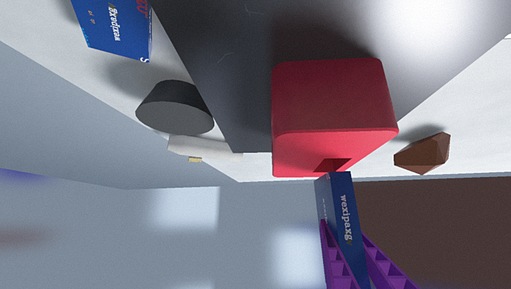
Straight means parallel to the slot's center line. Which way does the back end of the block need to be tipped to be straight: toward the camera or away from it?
The back end needs to be tipped toward the camera.

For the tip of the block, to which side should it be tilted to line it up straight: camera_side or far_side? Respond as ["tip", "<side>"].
["tip", "far_side"]

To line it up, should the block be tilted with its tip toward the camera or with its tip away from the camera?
Tilt it 2° with its tip away from the camera.
